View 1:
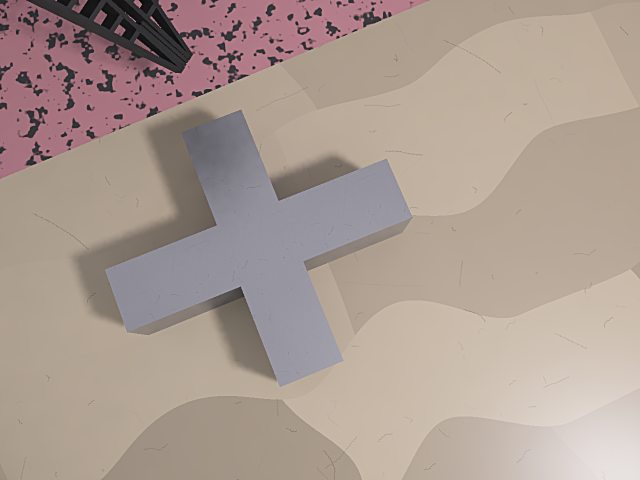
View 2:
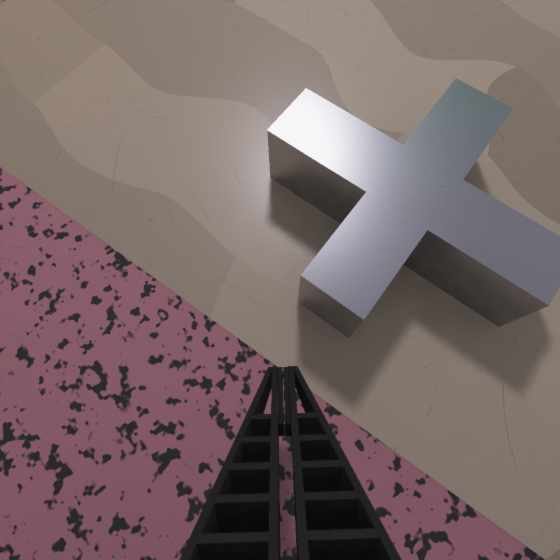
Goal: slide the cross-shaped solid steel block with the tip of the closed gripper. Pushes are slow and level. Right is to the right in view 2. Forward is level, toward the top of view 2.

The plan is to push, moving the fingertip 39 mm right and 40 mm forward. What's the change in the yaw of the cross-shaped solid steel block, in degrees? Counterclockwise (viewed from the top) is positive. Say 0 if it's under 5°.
10

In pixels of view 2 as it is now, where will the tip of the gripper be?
[396, 252]
